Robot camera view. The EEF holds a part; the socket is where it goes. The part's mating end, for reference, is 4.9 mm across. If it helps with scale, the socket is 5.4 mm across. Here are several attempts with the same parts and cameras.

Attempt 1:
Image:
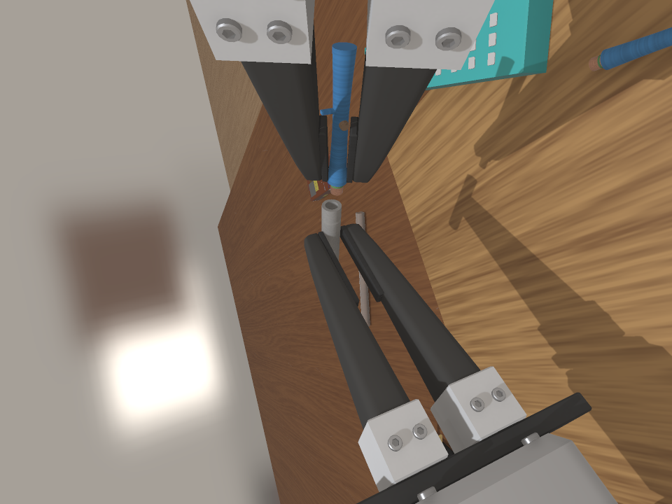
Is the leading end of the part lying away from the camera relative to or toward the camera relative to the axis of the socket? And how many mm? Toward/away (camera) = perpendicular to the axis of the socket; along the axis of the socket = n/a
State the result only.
Toward, 2.6 mm
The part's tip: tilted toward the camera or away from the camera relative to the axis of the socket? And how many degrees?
0 deg
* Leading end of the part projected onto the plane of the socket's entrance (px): [335, 209]

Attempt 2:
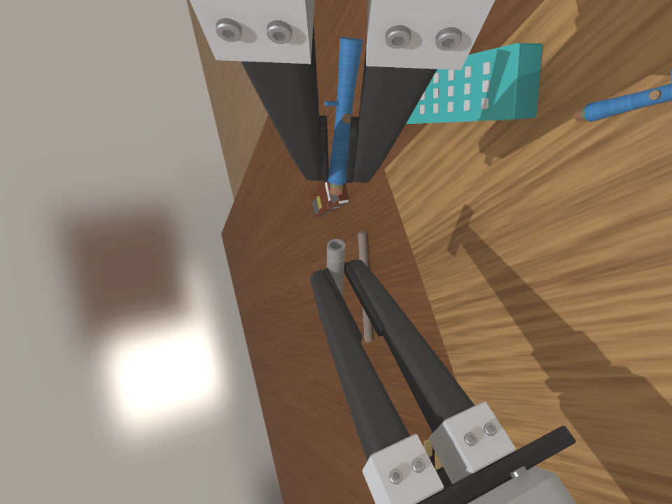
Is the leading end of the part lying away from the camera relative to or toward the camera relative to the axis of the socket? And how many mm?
Toward, 1.0 mm
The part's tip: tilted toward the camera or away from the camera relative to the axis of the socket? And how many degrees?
Toward, 11 deg
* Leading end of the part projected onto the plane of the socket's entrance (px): [333, 246]

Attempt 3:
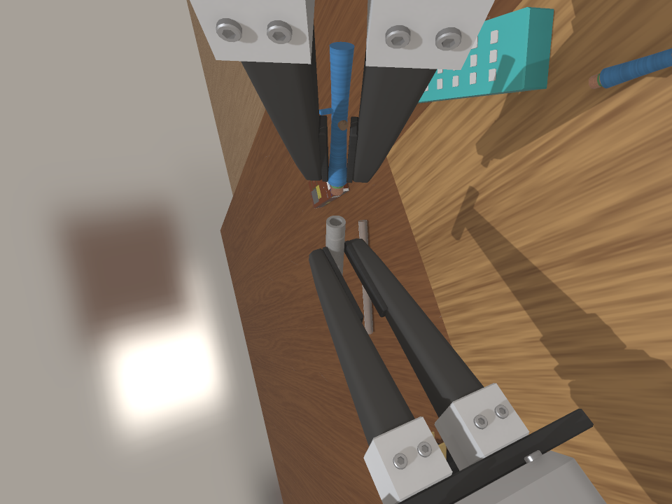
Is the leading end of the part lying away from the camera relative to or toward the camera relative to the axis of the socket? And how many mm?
0.0 mm
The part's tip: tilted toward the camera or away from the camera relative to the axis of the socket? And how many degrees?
0 deg
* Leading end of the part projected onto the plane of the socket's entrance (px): [335, 221]

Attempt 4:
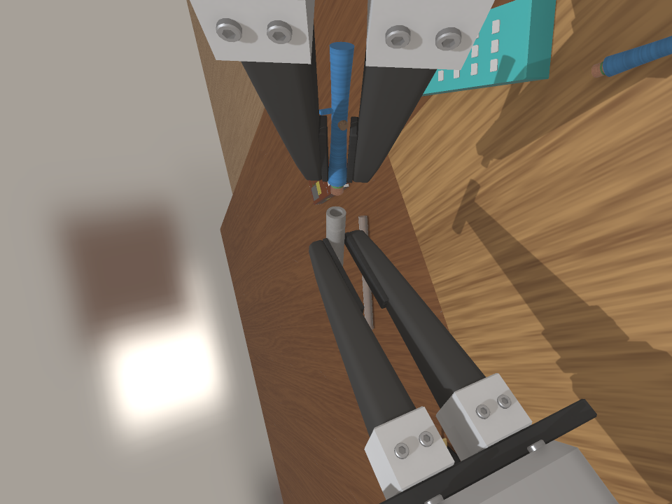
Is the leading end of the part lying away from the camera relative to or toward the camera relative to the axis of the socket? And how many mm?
Toward, 1.5 mm
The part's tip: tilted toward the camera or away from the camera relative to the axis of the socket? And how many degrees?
0 deg
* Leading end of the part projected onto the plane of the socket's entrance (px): [336, 214]

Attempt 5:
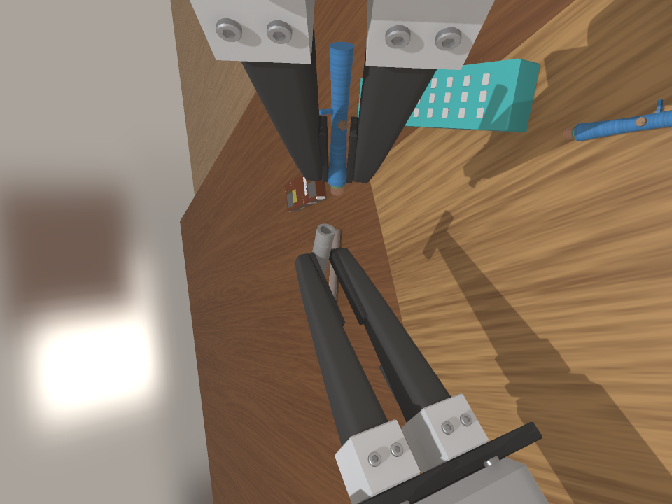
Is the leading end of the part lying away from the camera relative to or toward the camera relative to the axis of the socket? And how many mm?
Toward, 3.8 mm
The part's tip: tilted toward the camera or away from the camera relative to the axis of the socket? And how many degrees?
Away, 2 deg
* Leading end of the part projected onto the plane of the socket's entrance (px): [327, 235]

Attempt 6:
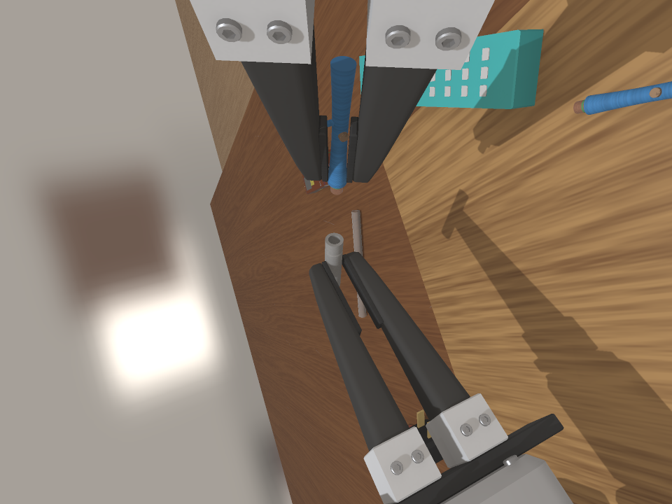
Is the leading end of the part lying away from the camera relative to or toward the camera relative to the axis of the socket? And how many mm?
Away, 1.7 mm
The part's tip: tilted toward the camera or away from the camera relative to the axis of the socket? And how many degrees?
Away, 7 deg
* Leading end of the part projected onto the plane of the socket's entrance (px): [334, 236]

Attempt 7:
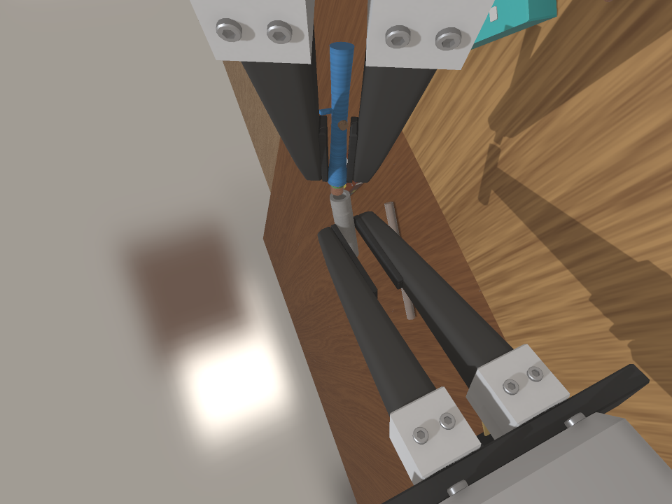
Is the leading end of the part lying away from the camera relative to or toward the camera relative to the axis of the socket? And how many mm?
Toward, 1.1 mm
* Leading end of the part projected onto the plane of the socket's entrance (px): [337, 197]

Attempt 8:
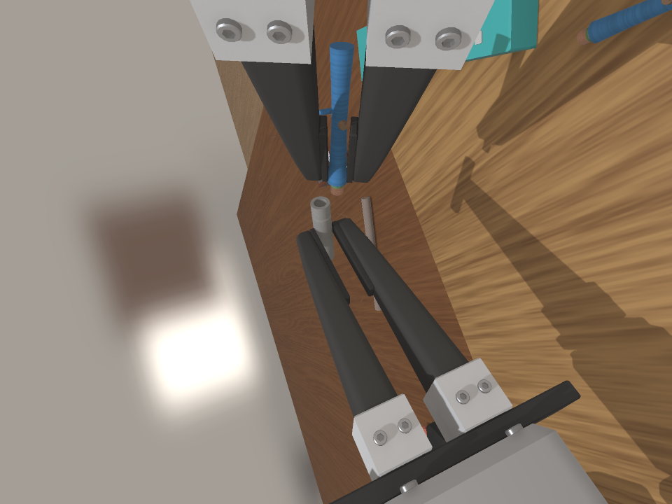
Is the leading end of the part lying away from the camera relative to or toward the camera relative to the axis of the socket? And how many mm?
Toward, 4.4 mm
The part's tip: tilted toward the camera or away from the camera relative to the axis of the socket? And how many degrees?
Toward, 3 deg
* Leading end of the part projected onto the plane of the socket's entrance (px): [338, 208]
